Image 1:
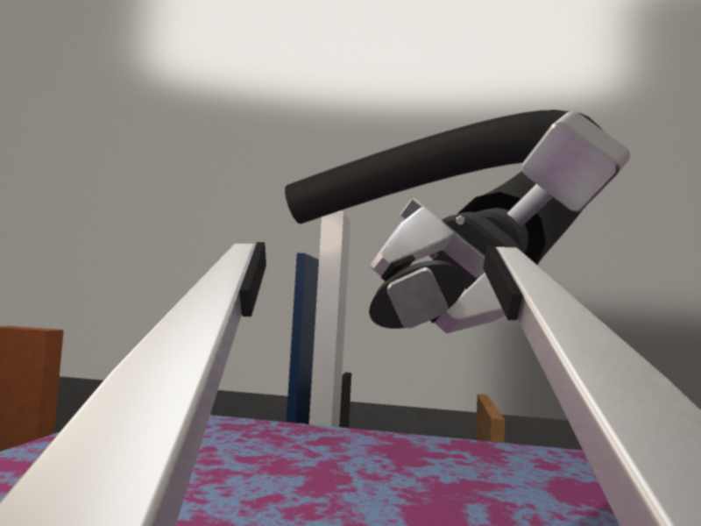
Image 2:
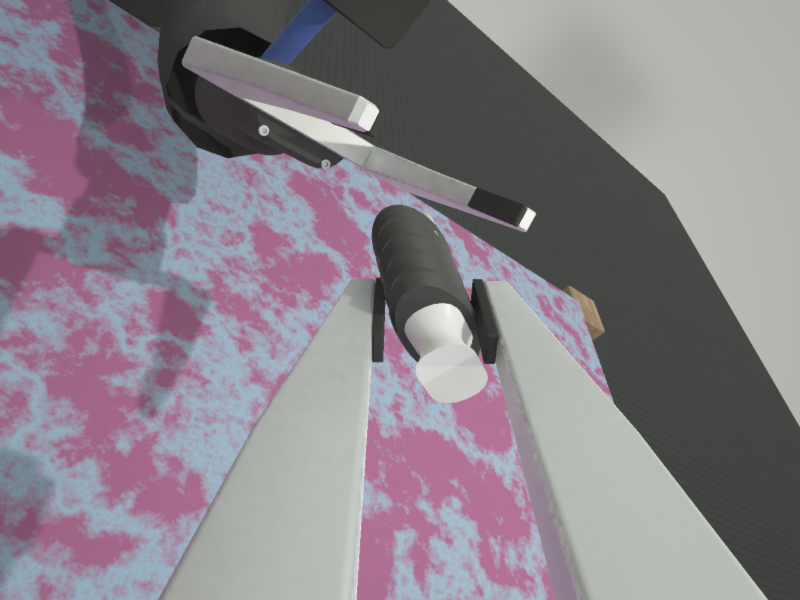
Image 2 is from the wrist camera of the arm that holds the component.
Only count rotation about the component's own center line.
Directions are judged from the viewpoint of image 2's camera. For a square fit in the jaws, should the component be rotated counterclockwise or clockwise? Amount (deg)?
25° clockwise

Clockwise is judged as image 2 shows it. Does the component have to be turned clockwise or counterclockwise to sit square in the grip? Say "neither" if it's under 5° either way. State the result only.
clockwise

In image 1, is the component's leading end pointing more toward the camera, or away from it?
toward

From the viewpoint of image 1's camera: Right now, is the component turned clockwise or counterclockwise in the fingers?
clockwise
